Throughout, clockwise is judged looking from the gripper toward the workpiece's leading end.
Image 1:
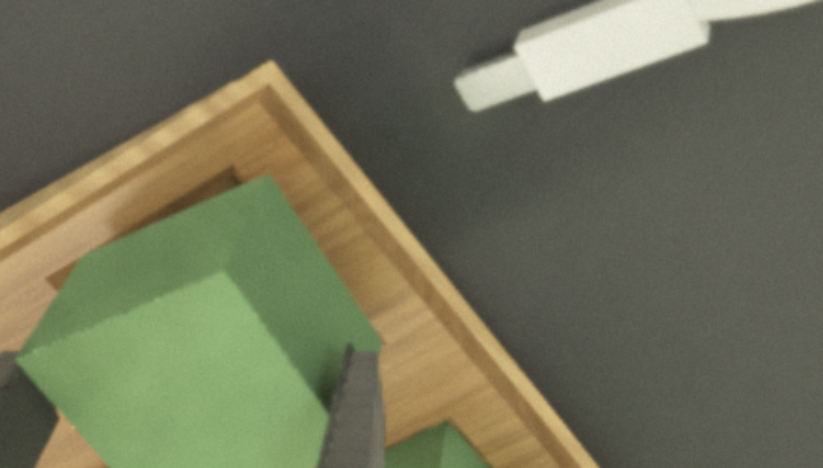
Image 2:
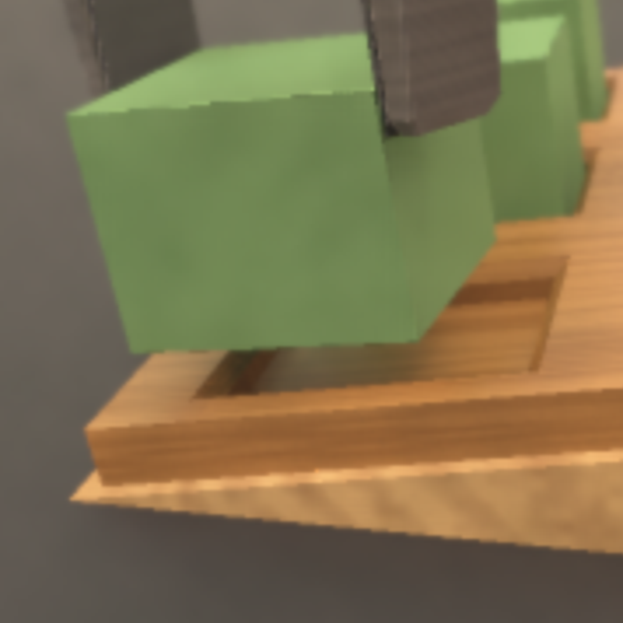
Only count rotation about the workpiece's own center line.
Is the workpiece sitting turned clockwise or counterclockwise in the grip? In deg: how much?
25° counterclockwise
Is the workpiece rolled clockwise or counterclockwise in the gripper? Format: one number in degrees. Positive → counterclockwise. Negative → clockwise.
+25
